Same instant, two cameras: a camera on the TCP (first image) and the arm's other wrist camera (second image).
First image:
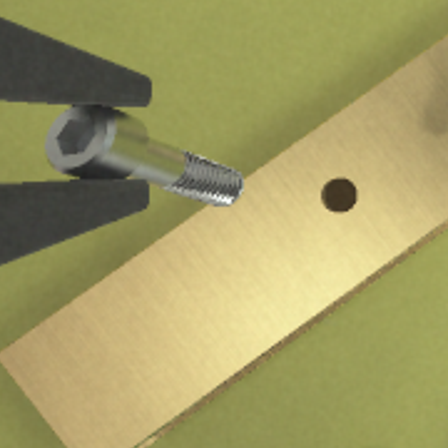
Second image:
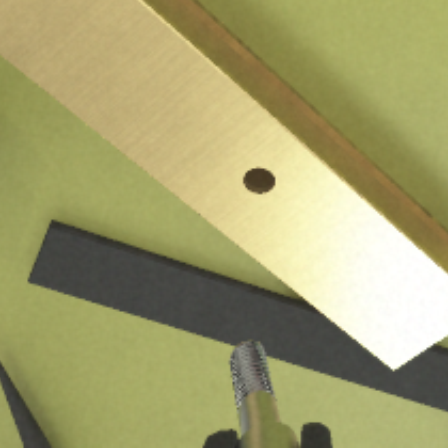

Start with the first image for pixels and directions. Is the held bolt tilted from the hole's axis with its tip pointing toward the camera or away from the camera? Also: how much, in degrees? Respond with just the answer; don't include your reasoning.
10° toward

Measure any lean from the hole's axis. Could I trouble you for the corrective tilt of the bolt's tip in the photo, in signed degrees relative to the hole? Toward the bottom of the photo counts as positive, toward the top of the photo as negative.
-18°

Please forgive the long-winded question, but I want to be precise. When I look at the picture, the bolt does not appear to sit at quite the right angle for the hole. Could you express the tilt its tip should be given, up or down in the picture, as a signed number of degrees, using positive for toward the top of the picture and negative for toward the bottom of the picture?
+18°

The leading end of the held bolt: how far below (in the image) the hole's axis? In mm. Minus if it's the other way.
-3.5

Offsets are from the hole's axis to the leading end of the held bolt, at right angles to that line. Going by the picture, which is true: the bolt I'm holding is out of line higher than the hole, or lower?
higher

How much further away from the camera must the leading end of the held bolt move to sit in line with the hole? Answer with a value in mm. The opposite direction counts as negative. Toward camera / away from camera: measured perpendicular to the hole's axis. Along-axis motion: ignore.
0.5
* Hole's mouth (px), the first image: x=339, y=195
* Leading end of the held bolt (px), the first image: x=227, y=188
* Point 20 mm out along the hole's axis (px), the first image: x=295, y=202
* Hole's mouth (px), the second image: x=259, y=180
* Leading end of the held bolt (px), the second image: x=247, y=356
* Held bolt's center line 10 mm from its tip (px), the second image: x=255, y=399
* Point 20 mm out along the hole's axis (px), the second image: x=246, y=249
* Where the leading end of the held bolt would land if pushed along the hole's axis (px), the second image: x=275, y=179
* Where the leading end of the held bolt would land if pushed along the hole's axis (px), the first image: x=340, y=177

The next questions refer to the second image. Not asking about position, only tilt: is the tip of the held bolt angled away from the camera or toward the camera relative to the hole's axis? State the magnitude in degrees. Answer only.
17° away

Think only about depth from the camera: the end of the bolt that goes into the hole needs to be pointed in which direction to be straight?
Toward the camera
